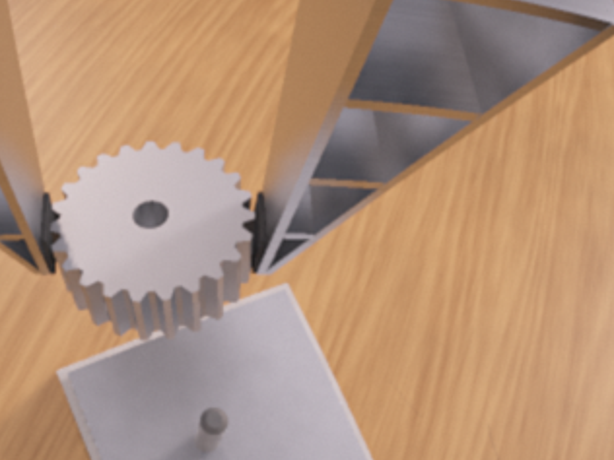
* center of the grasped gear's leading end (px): (156, 257)
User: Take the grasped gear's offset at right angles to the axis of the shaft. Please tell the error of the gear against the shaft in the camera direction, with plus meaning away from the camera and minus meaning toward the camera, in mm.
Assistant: +36.6 mm
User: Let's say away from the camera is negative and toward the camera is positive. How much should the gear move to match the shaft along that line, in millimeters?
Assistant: +36.6 mm
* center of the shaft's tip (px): (214, 419)
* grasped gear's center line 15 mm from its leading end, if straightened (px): (157, 228)
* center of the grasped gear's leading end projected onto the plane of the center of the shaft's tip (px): (156, 272)
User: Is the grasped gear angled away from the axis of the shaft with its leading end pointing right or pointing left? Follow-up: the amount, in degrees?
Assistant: right, 6°
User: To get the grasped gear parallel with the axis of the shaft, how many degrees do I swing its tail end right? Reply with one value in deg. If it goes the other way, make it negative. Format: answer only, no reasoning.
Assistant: +6
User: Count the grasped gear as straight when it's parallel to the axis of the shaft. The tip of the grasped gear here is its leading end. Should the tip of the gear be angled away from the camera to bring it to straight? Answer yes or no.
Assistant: yes
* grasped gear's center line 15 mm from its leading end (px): (151, 220)
